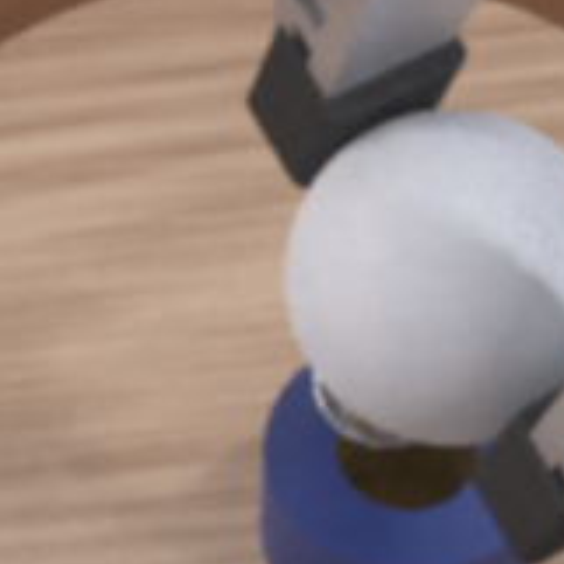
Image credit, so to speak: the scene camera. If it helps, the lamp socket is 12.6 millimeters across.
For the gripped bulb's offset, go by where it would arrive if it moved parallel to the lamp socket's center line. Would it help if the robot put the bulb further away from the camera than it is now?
No

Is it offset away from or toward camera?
Away

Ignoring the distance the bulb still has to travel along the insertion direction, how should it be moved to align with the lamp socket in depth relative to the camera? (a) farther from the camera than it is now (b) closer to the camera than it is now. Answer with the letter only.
b

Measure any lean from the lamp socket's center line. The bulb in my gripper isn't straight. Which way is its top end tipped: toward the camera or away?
Toward the camera.

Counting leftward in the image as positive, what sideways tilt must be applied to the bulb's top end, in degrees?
11°

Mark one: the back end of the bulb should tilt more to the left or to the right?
left

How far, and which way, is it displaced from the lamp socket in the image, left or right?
3.0 mm left

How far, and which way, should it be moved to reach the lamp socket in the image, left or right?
3.0 mm right
